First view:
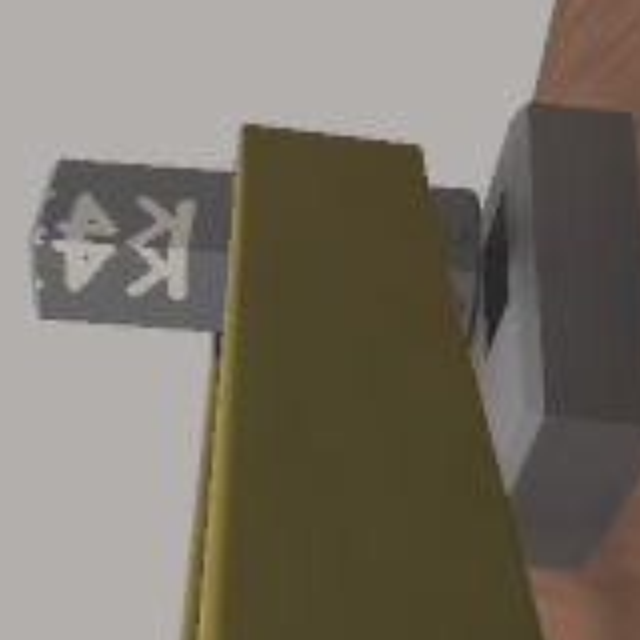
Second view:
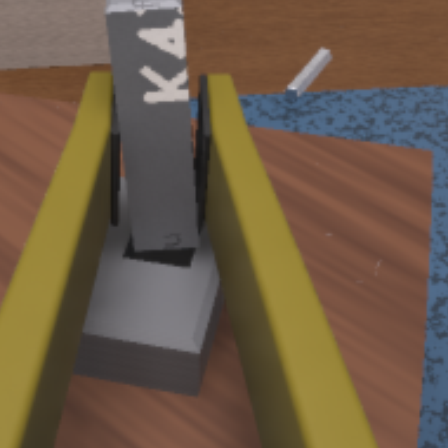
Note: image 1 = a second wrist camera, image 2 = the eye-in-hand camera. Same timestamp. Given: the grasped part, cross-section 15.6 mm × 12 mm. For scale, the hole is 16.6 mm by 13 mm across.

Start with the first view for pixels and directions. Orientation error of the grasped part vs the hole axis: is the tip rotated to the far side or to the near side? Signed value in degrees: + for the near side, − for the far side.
4
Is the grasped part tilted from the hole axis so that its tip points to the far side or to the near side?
Near side
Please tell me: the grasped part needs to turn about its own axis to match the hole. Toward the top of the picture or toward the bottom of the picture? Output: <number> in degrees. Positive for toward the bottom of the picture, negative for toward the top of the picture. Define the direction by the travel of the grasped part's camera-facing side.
14
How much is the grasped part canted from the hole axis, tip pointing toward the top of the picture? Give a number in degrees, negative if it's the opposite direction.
2
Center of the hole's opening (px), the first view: [495, 272]
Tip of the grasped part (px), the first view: [476, 270]
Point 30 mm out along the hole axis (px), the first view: [241, 246]
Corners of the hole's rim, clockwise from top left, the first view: [504, 183], [509, 298], [486, 361], [483, 250]
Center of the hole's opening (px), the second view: [165, 233]
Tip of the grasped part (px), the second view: [166, 225]
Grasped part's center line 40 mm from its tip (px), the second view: [149, 43]
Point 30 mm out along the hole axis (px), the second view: [164, 107]
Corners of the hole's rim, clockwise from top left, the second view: [143, 201], [207, 210], [189, 268], [122, 257]
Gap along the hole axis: 2.2 mm
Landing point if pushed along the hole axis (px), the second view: [166, 234]
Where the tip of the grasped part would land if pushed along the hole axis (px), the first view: [495, 272]
